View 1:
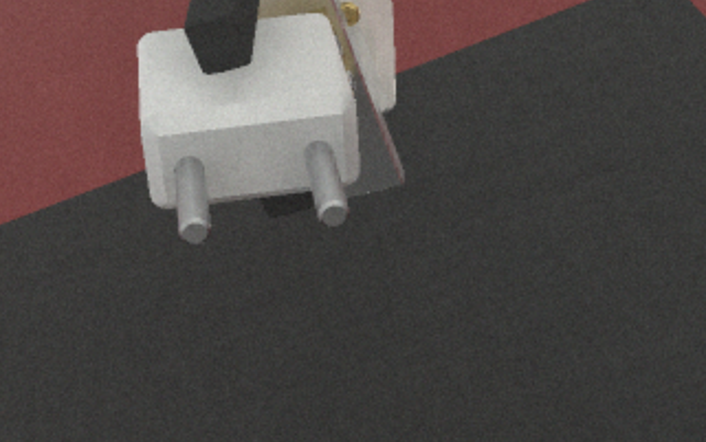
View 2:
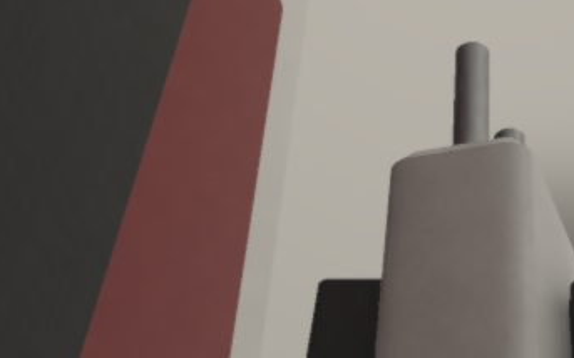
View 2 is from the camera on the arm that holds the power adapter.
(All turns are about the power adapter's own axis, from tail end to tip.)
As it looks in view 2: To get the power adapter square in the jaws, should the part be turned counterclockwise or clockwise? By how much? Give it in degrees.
15.4° clockwise
